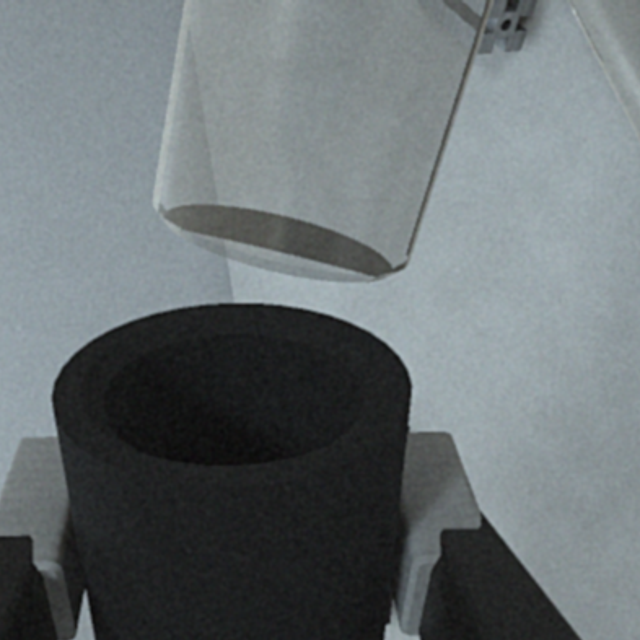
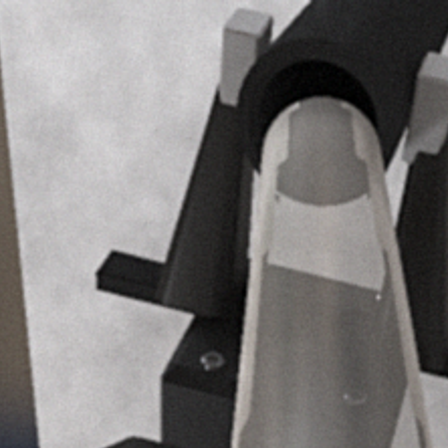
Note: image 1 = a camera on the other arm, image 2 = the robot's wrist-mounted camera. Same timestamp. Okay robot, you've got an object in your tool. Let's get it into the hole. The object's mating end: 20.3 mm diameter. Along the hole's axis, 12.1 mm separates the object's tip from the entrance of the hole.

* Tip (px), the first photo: (279, 239)
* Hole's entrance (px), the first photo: (232, 376)
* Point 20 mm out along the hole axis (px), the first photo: (224, 137)
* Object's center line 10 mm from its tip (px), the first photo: (311, 106)
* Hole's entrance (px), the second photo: (315, 127)
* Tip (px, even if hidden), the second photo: (321, 156)
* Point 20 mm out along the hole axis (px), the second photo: (287, 170)
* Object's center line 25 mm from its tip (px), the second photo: (323, 214)
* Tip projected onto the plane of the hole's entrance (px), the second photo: (337, 131)
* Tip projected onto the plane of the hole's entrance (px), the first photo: (278, 373)
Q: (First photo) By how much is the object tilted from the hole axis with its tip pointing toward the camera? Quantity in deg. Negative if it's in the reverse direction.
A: 5
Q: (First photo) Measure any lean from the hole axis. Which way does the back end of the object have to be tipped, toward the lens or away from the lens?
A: Toward the lens
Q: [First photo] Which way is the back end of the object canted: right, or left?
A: It's canted right.
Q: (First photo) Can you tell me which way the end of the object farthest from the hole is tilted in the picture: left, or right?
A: Right
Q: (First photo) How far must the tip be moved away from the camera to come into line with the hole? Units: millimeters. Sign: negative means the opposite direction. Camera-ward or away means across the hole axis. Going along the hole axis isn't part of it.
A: -0.3
